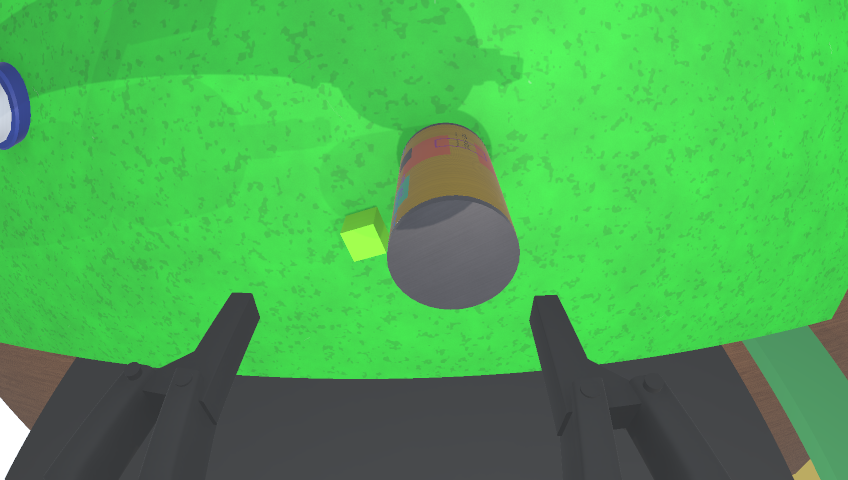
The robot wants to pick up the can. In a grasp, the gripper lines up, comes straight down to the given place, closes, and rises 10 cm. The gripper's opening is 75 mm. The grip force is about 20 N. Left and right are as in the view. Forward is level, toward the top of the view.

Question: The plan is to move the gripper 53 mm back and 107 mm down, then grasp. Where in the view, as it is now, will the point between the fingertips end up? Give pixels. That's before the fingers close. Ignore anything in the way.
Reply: (410, 249)

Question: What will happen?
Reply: A finger hits the can on the way in.

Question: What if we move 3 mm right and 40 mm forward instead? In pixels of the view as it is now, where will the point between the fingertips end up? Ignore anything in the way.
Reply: (397, 166)

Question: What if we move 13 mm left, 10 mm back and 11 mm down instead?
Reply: (350, 309)

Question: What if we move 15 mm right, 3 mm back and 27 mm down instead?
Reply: (443, 260)

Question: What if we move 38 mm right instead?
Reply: (533, 309)
